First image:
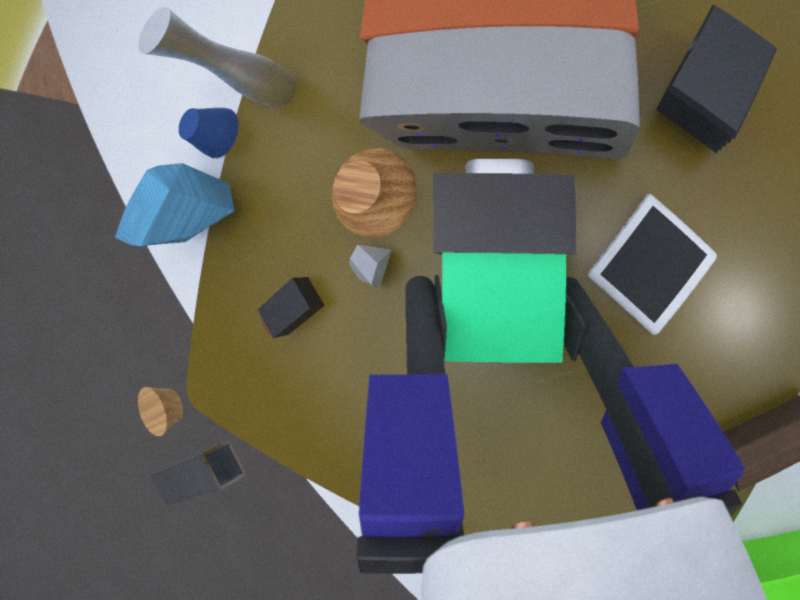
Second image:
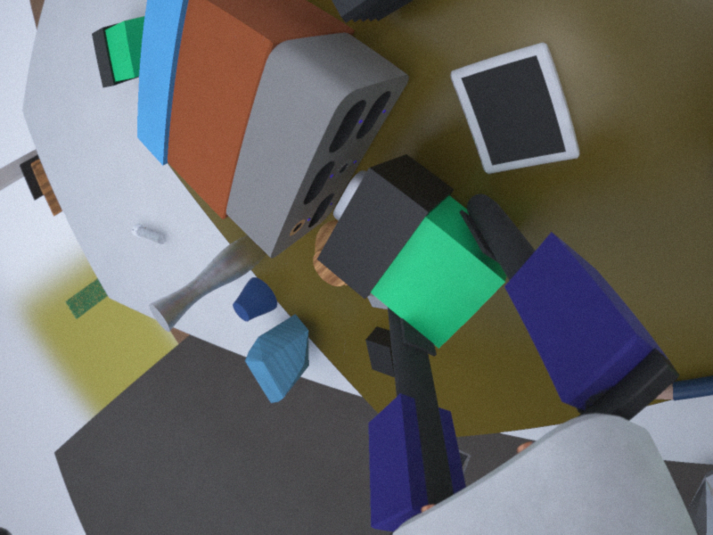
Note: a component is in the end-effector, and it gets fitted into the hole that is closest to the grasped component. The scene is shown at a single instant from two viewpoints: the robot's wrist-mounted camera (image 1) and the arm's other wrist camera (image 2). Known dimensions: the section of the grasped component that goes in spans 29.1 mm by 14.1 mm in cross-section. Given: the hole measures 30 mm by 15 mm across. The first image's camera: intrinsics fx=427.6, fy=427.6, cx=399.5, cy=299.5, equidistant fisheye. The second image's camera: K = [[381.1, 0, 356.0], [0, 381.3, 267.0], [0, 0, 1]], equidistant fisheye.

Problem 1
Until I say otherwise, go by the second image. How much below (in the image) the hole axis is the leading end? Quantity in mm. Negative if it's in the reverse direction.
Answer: -6.0

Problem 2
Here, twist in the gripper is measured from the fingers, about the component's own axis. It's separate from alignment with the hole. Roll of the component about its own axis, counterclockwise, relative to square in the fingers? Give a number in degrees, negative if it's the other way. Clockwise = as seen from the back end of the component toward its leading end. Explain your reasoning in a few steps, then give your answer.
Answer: Across its leading end, its midline runs from (336, 214) to (361, 171)
Square in the fingers, that would run from (334, 215) to (363, 170)
So it's rolled about 9° counterclockwise
=> 9

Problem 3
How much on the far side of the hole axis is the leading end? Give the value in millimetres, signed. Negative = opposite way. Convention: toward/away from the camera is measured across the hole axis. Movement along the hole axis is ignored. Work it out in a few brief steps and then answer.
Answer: The second image: leading end at (348, 193), hole at (318, 183)
The first image: leading end at (499, 162), hole at (493, 127)
Let g be the gap along the axis, d the offset away from the second image's camera, and s the offset downward in the second image
s ≈ -6.0 mm
In the second image it looks 14.1 mm out along the axis: 0.96 g + 0.29 d = 14.1
In the first image it looks 3.6 mm across the axis (right is positive): -0.53 d - 0.85 s = 3.6
Solving: g = 13.8 mm, d = 2.8 mm
=> 2.8

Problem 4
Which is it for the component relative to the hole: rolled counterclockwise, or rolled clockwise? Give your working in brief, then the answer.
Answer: Across its leading end, its midline runs from (336, 214) to (361, 171)
Matched to the hole, that would run from (340, 212) to (357, 172)
So it's rolled about 13° clockwise
=> clockwise

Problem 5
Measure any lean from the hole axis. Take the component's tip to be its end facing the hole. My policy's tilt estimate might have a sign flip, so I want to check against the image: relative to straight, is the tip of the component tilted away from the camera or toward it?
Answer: The tip is tilted away from the camera.

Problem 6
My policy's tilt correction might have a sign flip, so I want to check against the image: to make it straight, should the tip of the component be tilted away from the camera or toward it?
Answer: The tip should be tilted toward the camera.

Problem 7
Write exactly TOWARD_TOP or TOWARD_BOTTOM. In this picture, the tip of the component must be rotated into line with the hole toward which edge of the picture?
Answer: TOWARD_TOP
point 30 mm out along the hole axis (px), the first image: (489, 197)
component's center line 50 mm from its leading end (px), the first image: (500, 280)
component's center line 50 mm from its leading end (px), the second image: (429, 257)
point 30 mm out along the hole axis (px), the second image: (363, 223)
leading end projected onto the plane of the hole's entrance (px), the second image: (328, 175)
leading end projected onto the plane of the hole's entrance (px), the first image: (501, 131)
